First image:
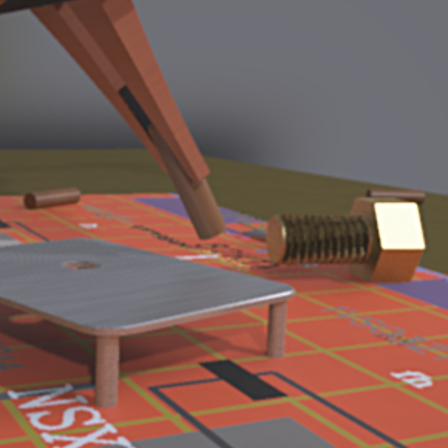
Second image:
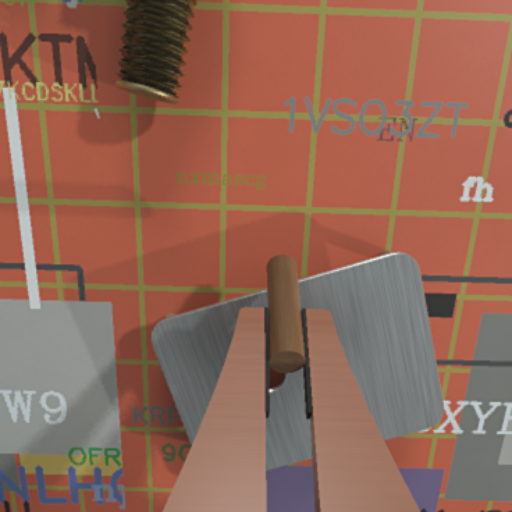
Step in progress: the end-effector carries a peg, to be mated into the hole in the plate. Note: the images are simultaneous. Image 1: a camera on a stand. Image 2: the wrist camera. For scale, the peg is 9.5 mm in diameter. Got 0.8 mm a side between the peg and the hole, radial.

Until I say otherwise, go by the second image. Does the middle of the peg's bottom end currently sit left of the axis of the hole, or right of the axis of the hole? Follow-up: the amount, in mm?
right, 11.0 mm
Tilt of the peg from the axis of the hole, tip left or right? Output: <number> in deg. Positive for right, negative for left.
+7
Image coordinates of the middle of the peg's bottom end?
(281, 266)
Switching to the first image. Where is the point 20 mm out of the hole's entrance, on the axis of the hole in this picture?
(82, 196)
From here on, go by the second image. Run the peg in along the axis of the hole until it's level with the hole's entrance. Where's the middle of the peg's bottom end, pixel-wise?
(279, 261)
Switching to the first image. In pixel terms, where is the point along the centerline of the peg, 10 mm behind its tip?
(199, 204)
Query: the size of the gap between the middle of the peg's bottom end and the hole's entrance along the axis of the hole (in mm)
8.4 mm
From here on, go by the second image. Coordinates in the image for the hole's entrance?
(270, 376)
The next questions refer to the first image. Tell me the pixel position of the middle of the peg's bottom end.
(212, 231)
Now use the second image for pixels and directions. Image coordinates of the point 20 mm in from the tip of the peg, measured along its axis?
(284, 311)
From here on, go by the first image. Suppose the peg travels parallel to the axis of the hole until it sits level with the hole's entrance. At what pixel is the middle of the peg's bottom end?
(211, 258)
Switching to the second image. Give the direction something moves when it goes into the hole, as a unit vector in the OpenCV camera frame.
[-0.01, -0.33, 0.94]
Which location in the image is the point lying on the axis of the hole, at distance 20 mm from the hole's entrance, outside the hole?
(274, 402)
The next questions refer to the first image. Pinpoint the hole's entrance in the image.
(81, 264)
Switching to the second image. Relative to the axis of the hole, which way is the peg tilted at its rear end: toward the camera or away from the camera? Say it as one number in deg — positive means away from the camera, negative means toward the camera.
+28
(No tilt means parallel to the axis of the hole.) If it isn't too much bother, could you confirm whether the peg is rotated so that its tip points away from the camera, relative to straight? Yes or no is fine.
No
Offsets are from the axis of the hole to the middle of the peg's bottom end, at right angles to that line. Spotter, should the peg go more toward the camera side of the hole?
No
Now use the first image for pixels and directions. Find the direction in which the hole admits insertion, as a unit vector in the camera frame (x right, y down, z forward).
[-0.05, 0.99, 0.13]
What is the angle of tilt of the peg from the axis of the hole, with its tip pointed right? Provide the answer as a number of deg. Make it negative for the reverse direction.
+26
